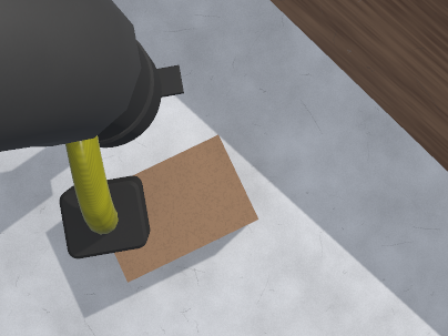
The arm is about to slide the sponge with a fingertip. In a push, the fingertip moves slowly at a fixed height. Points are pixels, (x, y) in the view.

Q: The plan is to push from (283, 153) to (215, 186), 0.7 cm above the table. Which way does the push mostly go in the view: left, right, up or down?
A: left

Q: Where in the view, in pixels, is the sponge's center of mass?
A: (174, 206)

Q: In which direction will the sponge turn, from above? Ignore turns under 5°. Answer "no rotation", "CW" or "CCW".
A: no rotation
